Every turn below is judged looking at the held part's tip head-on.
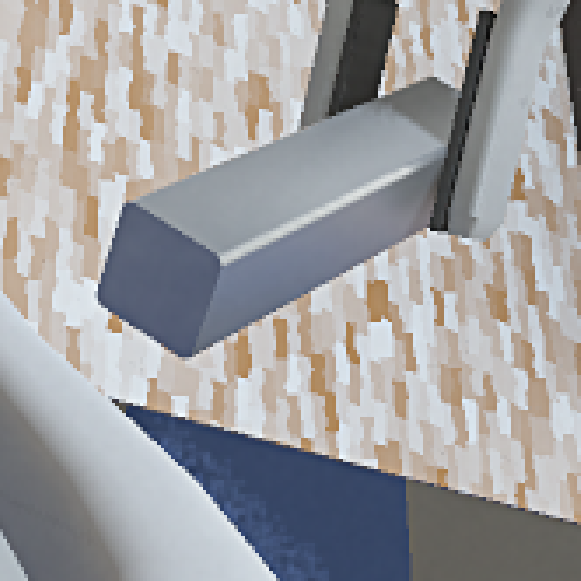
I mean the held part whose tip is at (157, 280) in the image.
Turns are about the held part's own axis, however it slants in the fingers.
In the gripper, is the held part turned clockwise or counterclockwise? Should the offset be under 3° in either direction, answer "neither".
Clockwise
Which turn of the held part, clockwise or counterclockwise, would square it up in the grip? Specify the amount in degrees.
17° counterclockwise
